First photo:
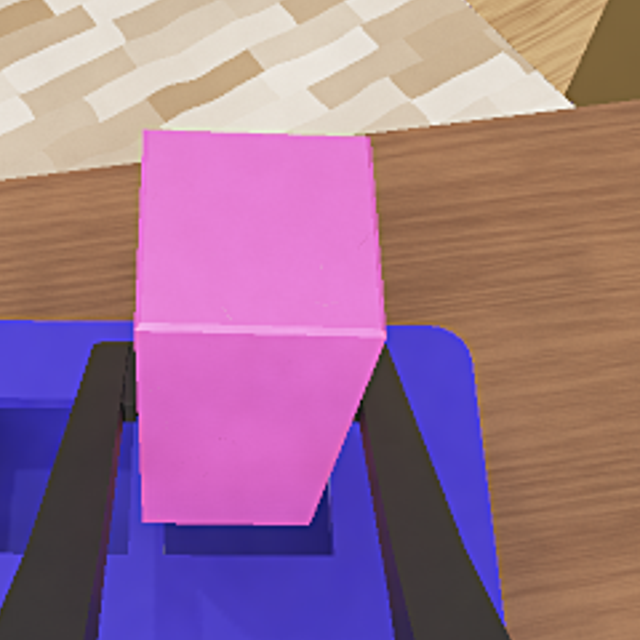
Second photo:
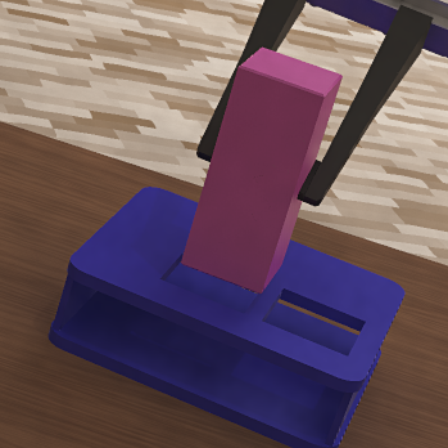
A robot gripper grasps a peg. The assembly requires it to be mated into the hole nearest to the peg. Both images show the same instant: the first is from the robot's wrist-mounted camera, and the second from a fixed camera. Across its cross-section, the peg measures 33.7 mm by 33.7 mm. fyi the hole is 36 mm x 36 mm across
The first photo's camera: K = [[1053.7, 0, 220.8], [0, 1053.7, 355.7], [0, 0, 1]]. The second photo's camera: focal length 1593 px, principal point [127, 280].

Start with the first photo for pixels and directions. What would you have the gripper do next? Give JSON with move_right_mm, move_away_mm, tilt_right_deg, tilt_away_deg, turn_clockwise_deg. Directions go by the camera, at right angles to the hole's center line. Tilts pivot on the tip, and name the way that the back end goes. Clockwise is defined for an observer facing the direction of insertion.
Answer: {"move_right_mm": 5.3, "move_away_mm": -1.7, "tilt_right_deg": -2, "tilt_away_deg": 1, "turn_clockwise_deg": 0}

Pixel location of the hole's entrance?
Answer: [247, 475]

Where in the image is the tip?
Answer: [225, 448]

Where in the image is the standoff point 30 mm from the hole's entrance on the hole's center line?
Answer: [255, 418]

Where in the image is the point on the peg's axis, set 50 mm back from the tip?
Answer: [242, 337]

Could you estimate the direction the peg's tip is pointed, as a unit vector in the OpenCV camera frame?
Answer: [-0.05, 0.45, 0.89]

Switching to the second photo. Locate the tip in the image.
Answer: [231, 265]

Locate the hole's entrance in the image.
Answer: [214, 280]

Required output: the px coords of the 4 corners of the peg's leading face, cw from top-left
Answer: [205, 239], [278, 266], [259, 293], [182, 264]

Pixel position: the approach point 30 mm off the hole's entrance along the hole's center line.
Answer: [236, 214]

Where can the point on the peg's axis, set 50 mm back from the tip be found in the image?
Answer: [267, 151]

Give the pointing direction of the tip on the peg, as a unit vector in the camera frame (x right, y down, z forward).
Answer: [-0.24, 0.87, 0.42]

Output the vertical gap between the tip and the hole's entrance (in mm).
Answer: 10 mm

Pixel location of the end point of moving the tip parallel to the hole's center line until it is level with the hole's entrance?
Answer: [224, 286]

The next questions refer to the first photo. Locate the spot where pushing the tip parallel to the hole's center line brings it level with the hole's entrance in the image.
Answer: [224, 465]

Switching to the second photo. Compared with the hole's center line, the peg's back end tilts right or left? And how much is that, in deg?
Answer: left, 1 degree
